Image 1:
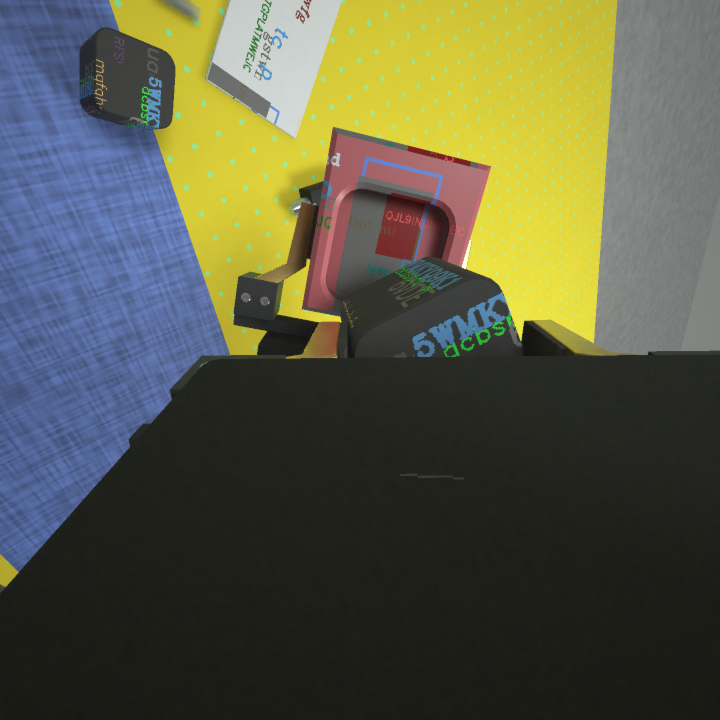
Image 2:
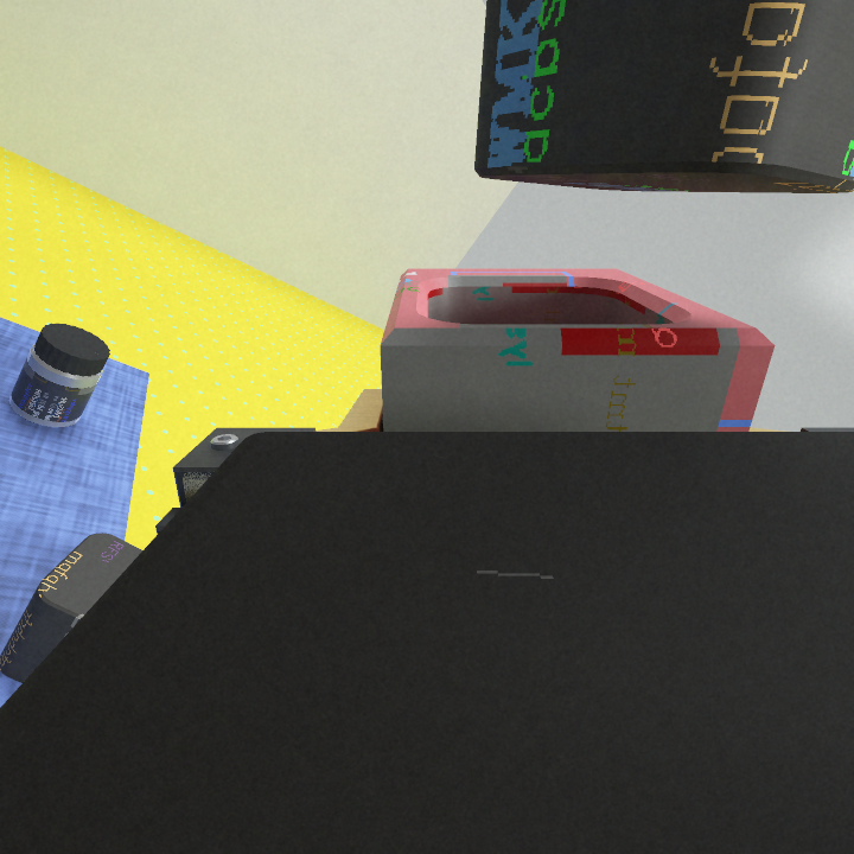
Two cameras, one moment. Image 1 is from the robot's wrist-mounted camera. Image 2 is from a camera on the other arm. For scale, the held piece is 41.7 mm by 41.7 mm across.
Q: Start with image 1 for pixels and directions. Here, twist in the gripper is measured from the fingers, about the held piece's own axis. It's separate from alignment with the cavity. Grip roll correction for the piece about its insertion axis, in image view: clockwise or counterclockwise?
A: clockwise
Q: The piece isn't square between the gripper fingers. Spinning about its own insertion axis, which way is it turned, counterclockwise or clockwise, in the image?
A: counterclockwise
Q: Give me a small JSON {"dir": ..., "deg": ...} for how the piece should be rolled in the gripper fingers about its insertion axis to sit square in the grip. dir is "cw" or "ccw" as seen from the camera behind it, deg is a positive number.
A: {"dir": "cw", "deg": 26}
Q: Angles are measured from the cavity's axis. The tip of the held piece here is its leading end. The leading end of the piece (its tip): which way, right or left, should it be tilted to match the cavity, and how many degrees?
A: Right, 3°
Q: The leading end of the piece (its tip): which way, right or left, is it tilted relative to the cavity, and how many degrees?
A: Left, 3°
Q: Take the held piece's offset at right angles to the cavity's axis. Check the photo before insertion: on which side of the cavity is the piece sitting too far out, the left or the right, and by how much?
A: The right, 6.3 mm
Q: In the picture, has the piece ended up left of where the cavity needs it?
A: No
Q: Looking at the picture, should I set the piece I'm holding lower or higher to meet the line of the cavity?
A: higher
